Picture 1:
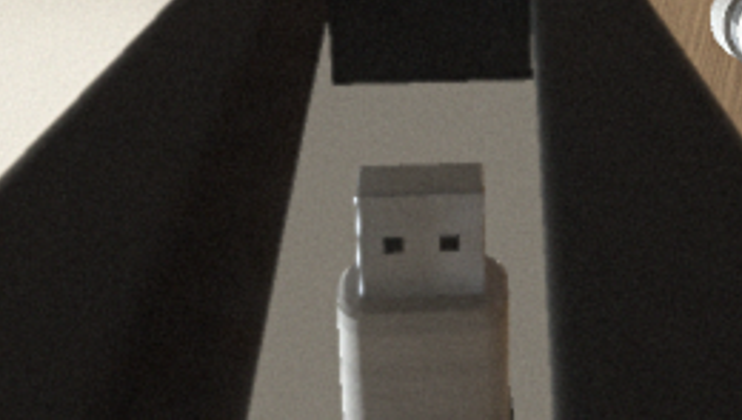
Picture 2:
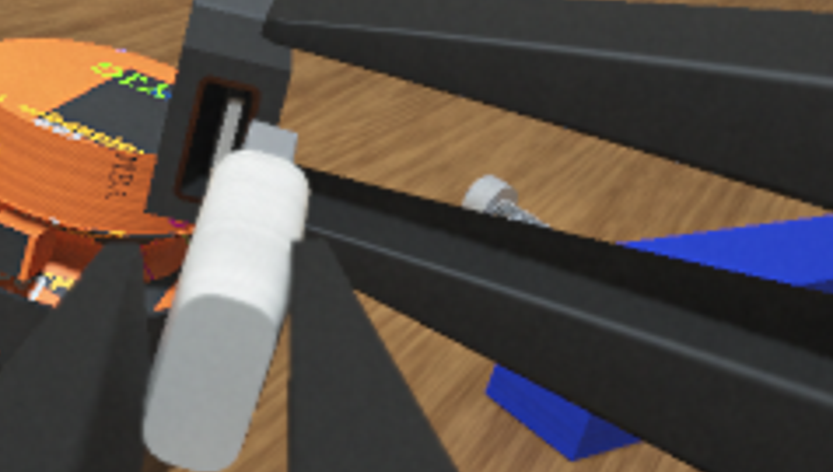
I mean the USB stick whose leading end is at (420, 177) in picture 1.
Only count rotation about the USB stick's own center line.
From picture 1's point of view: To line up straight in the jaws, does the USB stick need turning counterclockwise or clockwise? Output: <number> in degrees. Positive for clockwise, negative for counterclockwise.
18
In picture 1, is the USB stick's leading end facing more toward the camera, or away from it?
toward
